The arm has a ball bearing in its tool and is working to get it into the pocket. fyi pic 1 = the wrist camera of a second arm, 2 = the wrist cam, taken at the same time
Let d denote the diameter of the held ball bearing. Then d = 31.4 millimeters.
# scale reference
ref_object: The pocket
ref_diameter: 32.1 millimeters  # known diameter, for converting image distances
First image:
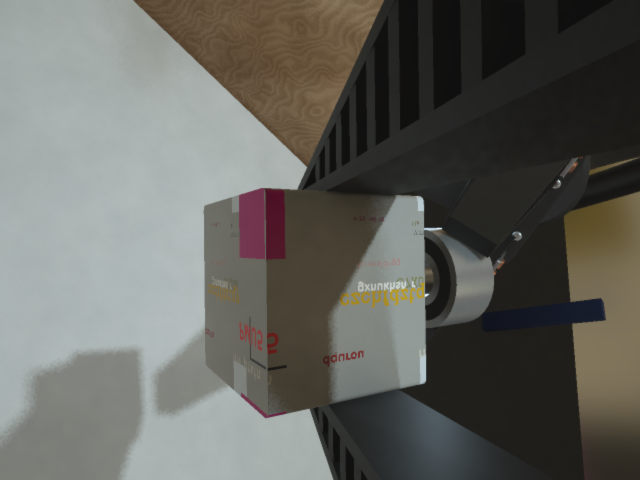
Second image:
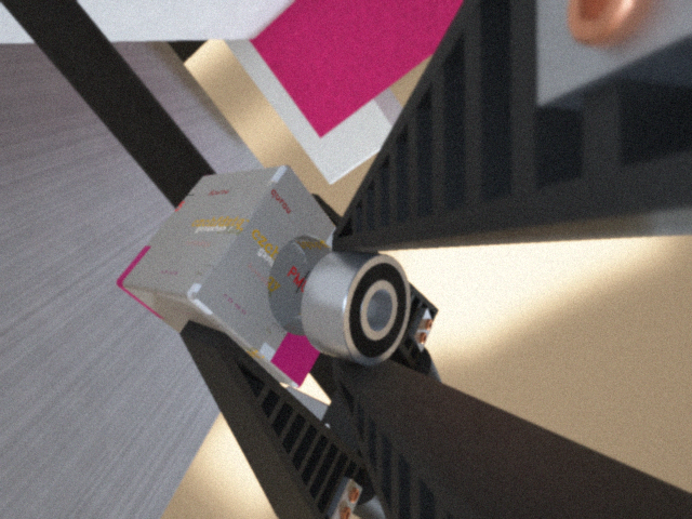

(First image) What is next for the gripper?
Swing the ball bearing's tail end 3° farther from the camera, pivoting on its leading end. Shift the ball bearing 2.9 mm down in the image and 2.6 mm farther from the camera. Then slide it straight in.
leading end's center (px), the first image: [420, 278]
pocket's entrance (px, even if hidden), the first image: [380, 290]
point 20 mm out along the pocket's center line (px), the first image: [429, 286]
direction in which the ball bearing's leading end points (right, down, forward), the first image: [-0.89, 0.04, -0.45]
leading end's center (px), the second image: [339, 302]
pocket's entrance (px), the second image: [307, 285]
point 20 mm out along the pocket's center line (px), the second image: [354, 290]
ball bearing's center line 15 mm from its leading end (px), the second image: [379, 310]
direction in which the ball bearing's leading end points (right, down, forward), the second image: [-0.76, -0.09, 0.65]
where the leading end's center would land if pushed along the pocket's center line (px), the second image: [306, 297]
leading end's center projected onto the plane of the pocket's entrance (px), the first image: [385, 280]
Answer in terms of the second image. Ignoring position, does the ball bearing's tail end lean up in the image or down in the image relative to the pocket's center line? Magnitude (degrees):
down, 3°
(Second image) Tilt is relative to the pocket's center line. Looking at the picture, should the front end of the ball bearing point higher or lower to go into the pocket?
lower
